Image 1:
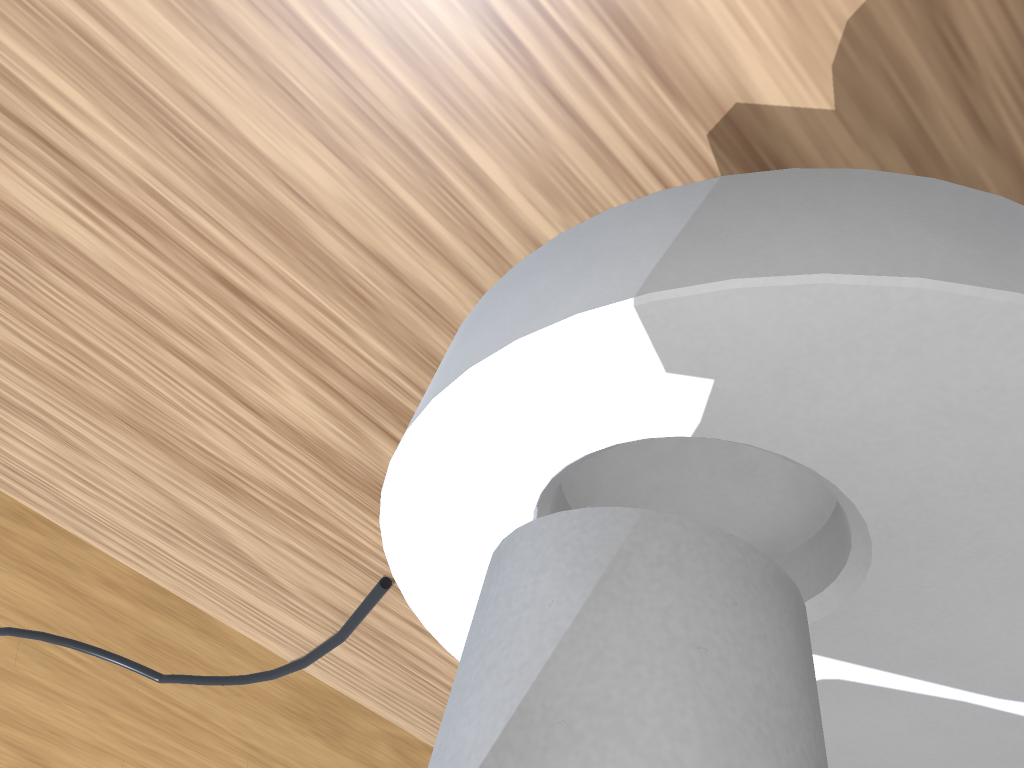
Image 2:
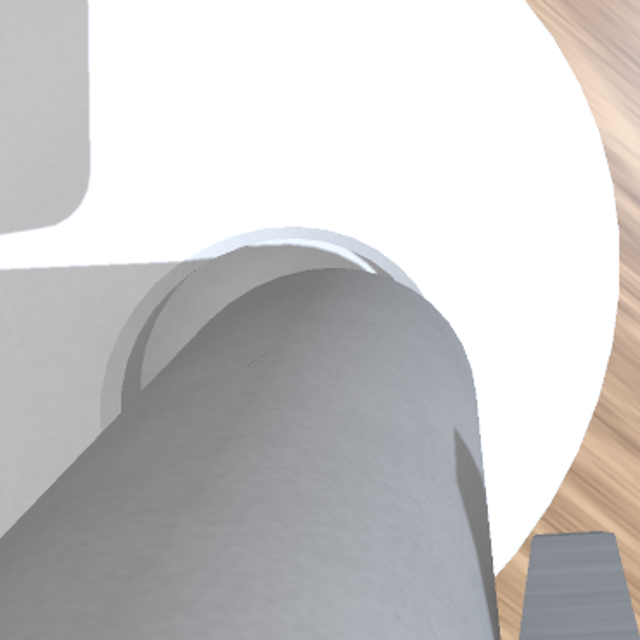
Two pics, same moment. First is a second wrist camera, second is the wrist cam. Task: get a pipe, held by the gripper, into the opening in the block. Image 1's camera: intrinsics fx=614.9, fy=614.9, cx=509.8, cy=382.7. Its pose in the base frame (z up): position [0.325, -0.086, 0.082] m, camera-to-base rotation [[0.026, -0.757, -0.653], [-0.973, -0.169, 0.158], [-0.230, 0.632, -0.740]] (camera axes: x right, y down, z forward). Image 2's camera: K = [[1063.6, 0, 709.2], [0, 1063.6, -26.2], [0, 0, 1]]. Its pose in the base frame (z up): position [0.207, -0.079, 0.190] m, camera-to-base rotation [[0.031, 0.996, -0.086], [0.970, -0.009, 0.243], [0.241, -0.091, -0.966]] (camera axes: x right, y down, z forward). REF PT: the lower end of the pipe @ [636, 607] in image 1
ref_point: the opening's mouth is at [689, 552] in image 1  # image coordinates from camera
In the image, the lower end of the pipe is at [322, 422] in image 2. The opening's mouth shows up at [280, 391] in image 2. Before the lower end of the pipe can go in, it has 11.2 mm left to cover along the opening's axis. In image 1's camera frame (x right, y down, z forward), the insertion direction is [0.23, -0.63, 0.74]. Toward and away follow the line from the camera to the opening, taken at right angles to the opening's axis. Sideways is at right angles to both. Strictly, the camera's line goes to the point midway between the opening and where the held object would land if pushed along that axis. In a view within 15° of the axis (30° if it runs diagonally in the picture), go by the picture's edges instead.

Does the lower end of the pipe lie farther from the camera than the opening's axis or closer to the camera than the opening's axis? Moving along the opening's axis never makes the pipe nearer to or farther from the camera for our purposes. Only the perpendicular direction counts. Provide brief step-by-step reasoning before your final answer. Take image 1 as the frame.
Image 1: leading end at [636, 607], opening at [689, 552]
Image 2: leading end at [322, 422], opening at [280, 391]
Let g be the gap along the axis, d the offset away from image 1's camera, and s the offset to the right in image 1
s ≈ -6.5 mm
In image 1 it looks 7.5 mm out along the axis: 0.81 g + 0.59 d + 0.03 s = 7.5
In image 2 it looks 1.4 mm out along the axis: 0.29 g - 0.77 d + 0.57 s = 1.4
Solving: g = 11.2 mm, d = -2.4 mm
Answer: Closer

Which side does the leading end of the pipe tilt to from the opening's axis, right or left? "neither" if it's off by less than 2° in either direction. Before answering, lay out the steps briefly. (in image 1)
Leading end at [636, 607]
10 mm back along its center line: [630, 685]
If it were straight, that would be at [630, 685]
The difference has a component of 0.0 px right
At about 8.88 px/mm, that's 0.0 / 8.88 = 0.0 mm
Its rear end leans asin(0.0 / 10) = 0° that way
Answer: neither

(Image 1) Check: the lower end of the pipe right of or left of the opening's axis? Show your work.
Leading end at [636, 607], opening at [689, 552]
Gap along the axis ≈ 11.2 mm
Pushed straight in, it lands at [642, 536]
Its miss has a component of 47.4 px left
Scale that way ≈ 7.33 px/mm
Offset = 47.4 / 7.33 = 6.5 mm
Answer: Left

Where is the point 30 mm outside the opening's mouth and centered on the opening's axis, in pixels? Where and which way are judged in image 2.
[240, 468]

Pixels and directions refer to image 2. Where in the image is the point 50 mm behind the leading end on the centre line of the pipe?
[257, 606]

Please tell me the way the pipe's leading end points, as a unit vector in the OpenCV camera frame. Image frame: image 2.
[-0.24, 0.09, 0.97]

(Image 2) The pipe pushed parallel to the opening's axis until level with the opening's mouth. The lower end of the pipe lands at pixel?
[331, 397]
